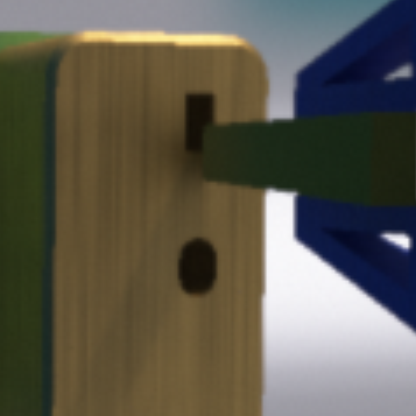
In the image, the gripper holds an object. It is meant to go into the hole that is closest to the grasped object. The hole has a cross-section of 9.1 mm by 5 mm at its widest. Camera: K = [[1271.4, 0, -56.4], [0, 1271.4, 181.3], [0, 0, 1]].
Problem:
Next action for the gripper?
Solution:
Swing the object's back end 17° to the far side, pivoting on its leading end. Move the object 5 mm toward the top of the picture and 3 mm to the near side. Then slide it straight in.
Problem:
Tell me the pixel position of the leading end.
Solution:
(217, 152)
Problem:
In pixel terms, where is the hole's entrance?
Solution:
(200, 122)
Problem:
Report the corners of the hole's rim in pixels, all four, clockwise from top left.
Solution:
(185, 93), (215, 93), (214, 152), (184, 151)
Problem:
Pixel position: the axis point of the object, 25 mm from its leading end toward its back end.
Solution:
(254, 154)
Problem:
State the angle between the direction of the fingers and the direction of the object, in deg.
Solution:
18
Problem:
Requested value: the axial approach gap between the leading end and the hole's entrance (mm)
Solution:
1
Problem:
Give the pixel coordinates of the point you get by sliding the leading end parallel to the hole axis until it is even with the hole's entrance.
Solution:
(215, 152)
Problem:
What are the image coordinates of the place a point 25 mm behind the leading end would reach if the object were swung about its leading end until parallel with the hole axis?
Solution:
(306, 156)
